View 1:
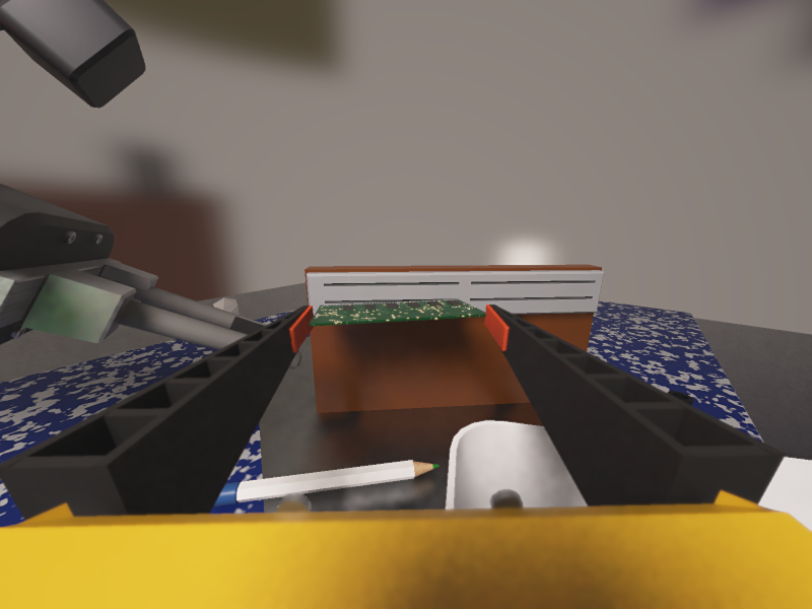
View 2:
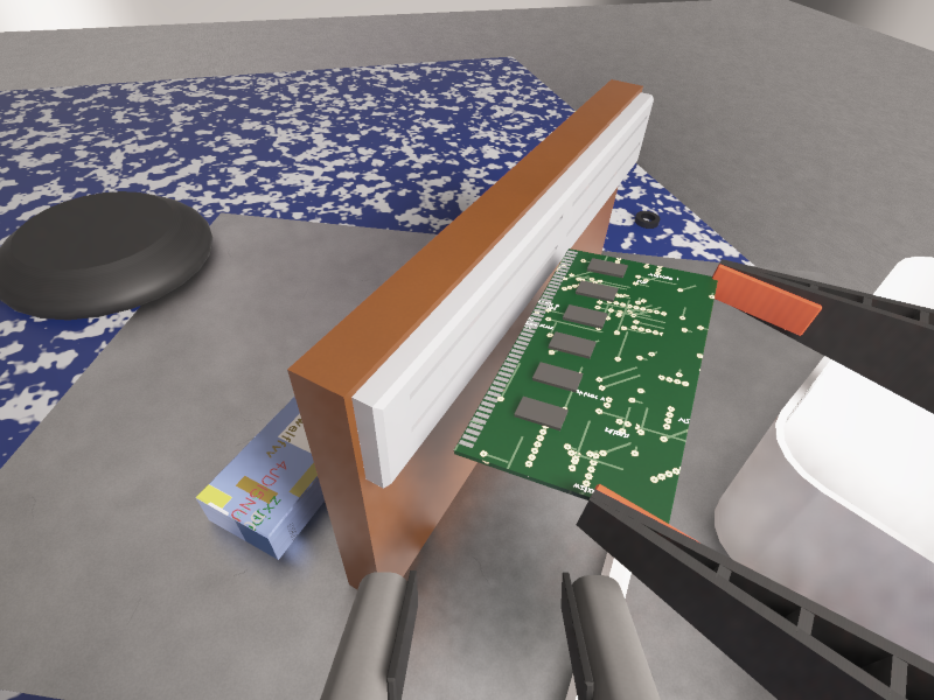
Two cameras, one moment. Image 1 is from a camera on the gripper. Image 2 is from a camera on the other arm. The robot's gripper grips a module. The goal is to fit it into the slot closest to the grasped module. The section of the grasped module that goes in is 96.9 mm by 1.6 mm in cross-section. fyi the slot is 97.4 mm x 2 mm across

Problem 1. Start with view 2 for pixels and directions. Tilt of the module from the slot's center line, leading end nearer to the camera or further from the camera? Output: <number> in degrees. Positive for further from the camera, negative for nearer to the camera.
0

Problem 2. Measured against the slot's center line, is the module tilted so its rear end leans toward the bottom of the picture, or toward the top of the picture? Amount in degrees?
up, 7°

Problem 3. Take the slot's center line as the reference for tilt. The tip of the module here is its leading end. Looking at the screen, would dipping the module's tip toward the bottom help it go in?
No
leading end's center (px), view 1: [391, 303]
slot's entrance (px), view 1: [392, 301]
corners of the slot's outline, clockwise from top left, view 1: [327, 300], [455, 298], [455, 301], [327, 303]
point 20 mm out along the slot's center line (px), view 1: [394, 308]
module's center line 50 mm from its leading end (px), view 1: [403, 319]
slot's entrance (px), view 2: [497, 321]
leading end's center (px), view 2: [521, 331]
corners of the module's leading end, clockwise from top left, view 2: [566, 251], [565, 255], [458, 446], [457, 442]
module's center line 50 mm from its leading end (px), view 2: [693, 375]
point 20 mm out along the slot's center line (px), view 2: [556, 345]
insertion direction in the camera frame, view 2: [-0.87, -0.37, 0.33]
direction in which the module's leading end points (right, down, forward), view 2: [-0.91, -0.25, 0.33]
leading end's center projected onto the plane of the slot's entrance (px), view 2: [496, 321]
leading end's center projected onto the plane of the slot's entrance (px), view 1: [391, 299]
